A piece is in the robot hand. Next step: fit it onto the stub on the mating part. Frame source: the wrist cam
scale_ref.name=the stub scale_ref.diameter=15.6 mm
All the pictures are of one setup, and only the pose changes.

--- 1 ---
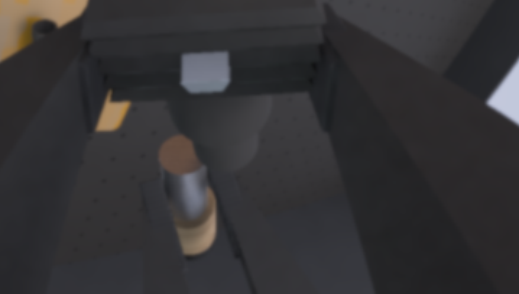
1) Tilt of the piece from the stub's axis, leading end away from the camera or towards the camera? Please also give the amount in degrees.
7° away

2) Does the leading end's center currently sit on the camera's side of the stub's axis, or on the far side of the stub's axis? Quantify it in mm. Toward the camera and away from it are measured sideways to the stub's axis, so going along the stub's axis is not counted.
0.8 mm to the camera's side
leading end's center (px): (225, 142)
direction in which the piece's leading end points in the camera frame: [0.06, 0.63, 0.78]

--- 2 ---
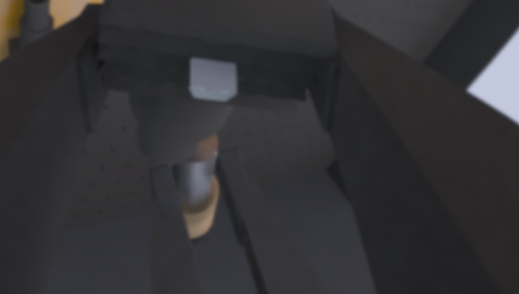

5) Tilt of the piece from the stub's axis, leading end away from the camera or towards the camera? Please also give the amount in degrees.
7° away

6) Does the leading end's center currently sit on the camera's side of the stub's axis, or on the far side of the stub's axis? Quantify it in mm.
0.7 mm to the camera's side
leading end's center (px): (167, 134)
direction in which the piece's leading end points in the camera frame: [-0.24, 0.58, 0.78]
